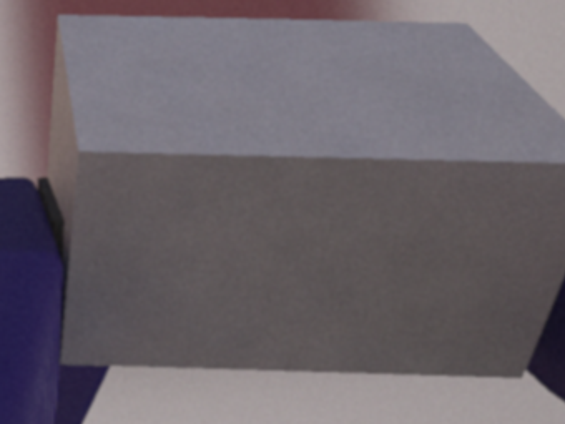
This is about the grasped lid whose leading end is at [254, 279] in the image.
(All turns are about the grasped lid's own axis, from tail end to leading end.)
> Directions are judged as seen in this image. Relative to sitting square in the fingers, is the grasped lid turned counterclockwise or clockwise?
clockwise
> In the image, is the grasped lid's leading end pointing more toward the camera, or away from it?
away
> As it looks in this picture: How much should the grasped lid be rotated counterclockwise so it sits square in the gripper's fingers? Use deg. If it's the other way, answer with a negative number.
5.2
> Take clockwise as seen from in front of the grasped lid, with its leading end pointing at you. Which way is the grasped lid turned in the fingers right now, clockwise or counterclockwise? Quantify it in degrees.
5.2° counterclockwise
